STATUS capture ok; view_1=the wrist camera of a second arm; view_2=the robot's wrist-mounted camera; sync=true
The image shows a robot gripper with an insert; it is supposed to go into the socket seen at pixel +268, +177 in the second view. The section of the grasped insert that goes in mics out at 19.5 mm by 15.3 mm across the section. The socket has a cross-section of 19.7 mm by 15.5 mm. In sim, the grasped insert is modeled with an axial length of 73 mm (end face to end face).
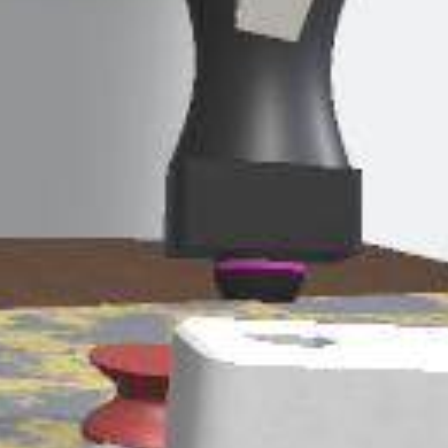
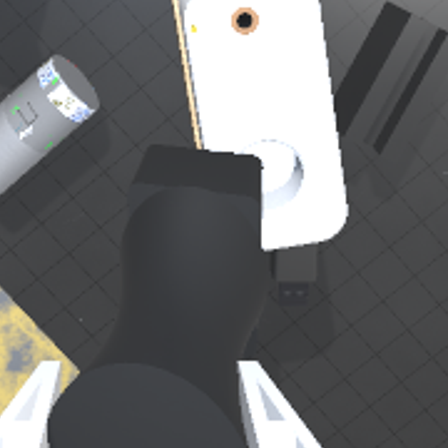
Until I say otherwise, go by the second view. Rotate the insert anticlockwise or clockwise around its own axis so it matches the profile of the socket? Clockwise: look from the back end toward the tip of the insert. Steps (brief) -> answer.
Across its tip, its midline runs from (184, 196) to (230, 202)
Matched to the socket, that would run from (184, 199) to (229, 198)
So it's rolled about 9° clockwise
Answer: Anticlockwise
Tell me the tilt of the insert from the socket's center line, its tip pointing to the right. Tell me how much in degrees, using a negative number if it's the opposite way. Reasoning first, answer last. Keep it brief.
Tip at (207, 199)
50 mm back along its center line: (173, 355)
If it were straight, that would be at (237, 348)
The difference has a component of 63.5 px to the left
At about 5.42 px/mm, that's 63.5 / 5.42 = 11.7 mm
Its back end leans asin(11.7 / 50) = 14° that way, so its tip points to the right
Answer: 14
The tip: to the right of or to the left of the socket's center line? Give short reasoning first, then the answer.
Tip at (207, 199), socket at (268, 177)
Gap along the axis ≈ 3.6 mm
Pushed straight in, it lands at (205, 192)
Its miss has a component of 64.1 px to the left
Scale that way ≈ 3.69 px/mm
Offset = 64.1 / 3.69 = 17.4 mm
Answer: Left
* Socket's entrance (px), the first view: (288, 335)
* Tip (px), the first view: (258, 301)
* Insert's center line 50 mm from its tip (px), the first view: (263, 69)
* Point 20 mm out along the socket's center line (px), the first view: (299, 237)
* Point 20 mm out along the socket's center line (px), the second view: (286, 220)
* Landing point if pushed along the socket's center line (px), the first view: (257, 317)
